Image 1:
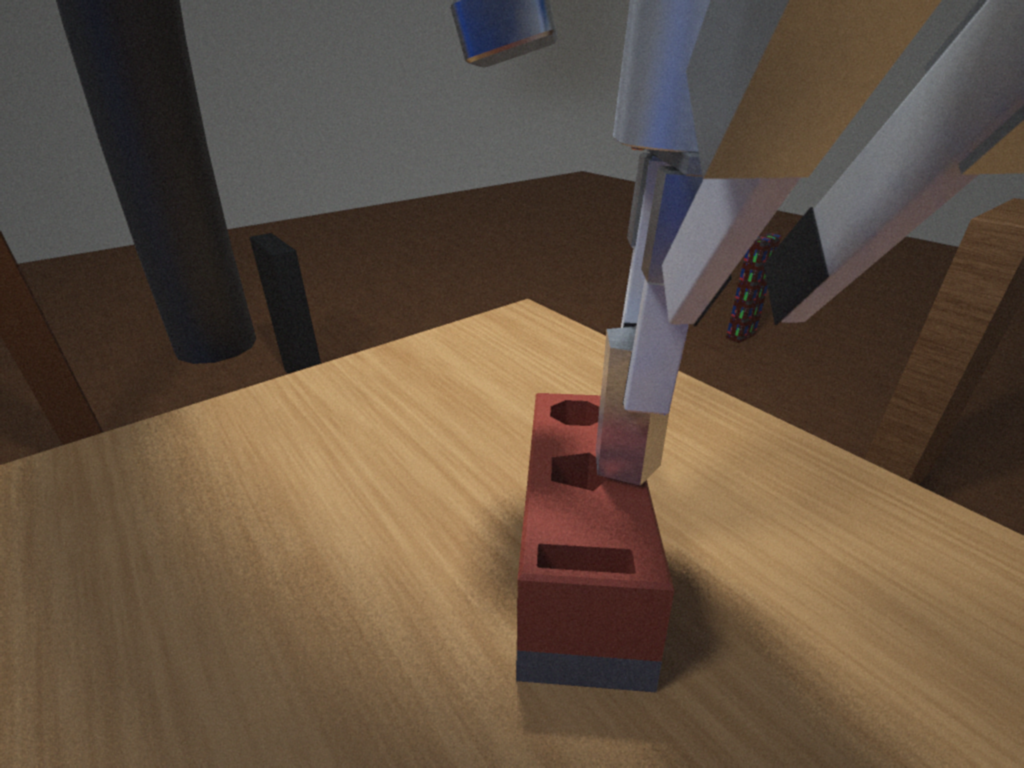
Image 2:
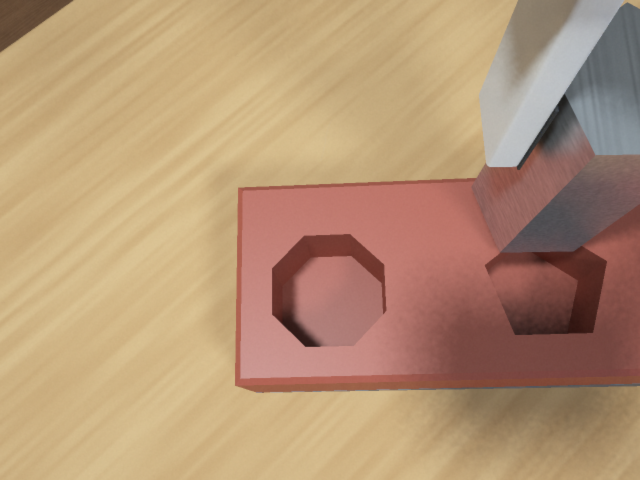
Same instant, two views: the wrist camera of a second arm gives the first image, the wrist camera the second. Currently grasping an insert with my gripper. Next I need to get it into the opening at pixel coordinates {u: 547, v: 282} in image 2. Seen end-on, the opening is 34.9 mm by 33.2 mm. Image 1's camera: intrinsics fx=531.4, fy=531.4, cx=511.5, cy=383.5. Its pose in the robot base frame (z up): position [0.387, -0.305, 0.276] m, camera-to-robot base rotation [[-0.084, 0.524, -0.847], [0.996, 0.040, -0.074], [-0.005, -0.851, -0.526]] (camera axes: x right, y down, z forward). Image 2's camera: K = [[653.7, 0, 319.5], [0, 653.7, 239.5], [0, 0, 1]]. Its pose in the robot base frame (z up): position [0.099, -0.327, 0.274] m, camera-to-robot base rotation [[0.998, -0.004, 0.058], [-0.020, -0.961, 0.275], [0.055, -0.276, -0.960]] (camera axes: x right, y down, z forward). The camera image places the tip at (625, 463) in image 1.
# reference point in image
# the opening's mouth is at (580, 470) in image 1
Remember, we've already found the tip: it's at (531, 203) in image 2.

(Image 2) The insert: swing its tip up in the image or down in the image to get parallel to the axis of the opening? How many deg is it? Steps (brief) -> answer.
Tip at (531, 203)
50 mm back along its center line: (599, 128)
If it were straight, that would be at (588, 129)
The difference has a component of 0.6 px up in the image
At about 4.22 px/mm, that's 0.6 / 4.22 = 0.1 mm
Its back end leans asin(0.1 / 50) = 0° that way
So: 0°

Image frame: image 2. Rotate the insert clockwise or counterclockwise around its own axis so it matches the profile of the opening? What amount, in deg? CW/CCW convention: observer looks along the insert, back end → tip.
0°

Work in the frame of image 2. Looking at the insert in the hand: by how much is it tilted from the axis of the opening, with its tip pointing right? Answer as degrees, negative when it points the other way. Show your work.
Tip at (531, 203)
50 mm back along its center line: (599, 128)
If it were straight, that would be at (588, 129)
The difference has a component of 12.0 px right
At about 4.68 px/mm, that's 12.0 / 4.68 = 2.6 mm
Its back end leans asin(2.6 / 50) = 3° that way, so its tip points left
So: -3

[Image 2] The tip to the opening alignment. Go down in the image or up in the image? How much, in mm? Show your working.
Tip at (531, 203), opening at (547, 282)
Gap along the axis ≈ 3.3 mm
Pushed straight in, it lands at (528, 207)
Its miss has a component of 75.4 px up in the image
Scale that way ≈ 3.31 px/mm
Offset = 75.4 / 3.31 = 22.8 mm
So: 22.8 mm down

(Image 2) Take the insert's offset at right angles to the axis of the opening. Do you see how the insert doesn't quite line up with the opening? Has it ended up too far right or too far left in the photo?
It's ended up too far left.

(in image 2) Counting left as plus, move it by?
-3.5 mm
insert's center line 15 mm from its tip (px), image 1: (628, 439)
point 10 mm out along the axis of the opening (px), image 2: (557, 274)
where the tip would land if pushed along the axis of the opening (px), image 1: (624, 469)

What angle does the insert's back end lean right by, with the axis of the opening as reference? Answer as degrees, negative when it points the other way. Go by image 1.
0

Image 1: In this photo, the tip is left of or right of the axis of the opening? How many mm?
22.3 mm right

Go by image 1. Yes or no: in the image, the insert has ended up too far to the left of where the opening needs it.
No
